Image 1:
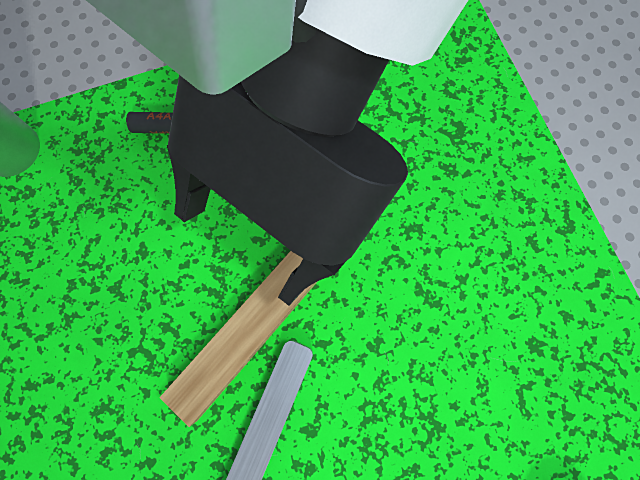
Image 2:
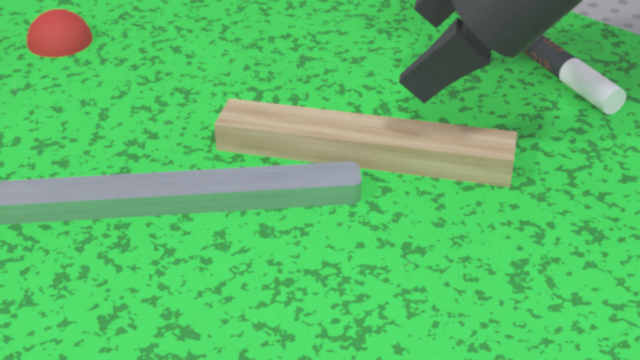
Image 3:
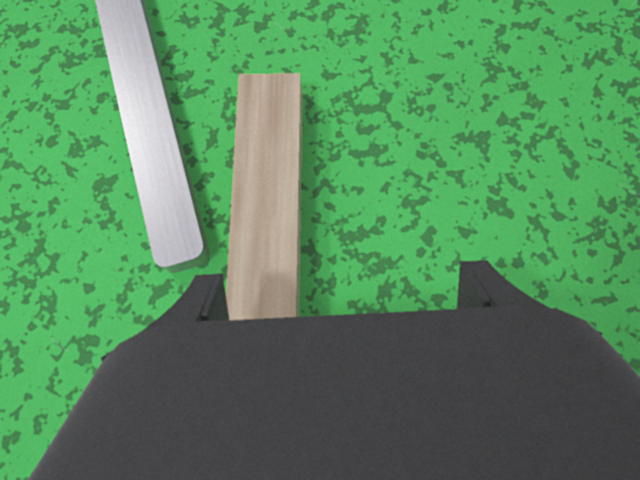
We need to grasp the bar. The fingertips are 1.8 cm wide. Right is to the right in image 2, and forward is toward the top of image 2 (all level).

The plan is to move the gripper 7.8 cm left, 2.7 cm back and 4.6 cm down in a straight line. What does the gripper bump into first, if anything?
The wrench
